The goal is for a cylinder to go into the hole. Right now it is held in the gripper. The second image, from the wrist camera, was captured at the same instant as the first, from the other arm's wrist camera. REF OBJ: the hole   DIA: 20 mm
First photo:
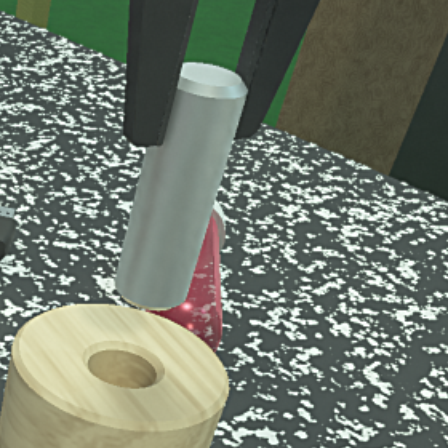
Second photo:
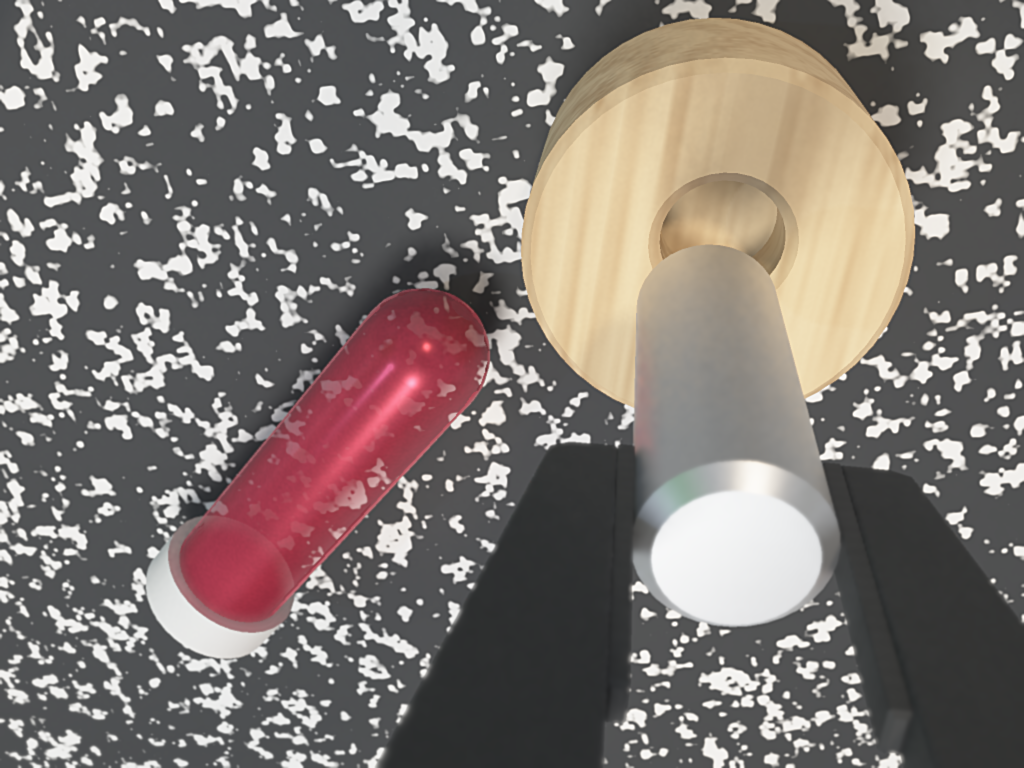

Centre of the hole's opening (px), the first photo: [123, 363]
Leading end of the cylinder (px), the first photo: [148, 295]
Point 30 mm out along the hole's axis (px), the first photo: [148, 269]
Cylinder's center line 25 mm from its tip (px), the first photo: [171, 209]
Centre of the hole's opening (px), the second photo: [722, 244]
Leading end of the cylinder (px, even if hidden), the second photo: [705, 304]
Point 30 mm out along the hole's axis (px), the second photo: [736, 325]
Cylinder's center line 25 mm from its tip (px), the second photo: [715, 388]
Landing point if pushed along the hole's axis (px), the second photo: [699, 250]
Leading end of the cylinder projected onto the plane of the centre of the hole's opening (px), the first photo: [131, 359]

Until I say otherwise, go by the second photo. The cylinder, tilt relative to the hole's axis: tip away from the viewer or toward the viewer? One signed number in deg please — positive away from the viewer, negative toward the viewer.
0.0

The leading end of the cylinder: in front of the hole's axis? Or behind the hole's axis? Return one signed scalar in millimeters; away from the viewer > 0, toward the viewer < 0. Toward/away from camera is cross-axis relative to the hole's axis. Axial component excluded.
0.3

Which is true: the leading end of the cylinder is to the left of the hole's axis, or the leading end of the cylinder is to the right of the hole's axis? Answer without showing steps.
Left

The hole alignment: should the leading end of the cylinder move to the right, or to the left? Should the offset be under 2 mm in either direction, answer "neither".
Right
